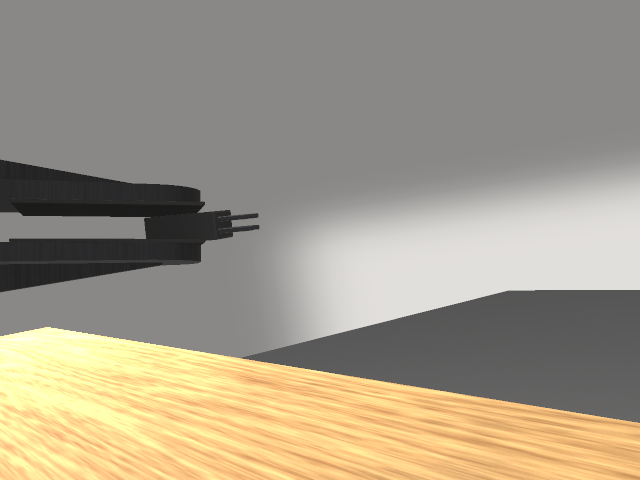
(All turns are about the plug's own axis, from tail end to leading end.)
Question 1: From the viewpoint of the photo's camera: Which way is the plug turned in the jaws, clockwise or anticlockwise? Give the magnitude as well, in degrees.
anticlockwise, 8.5°
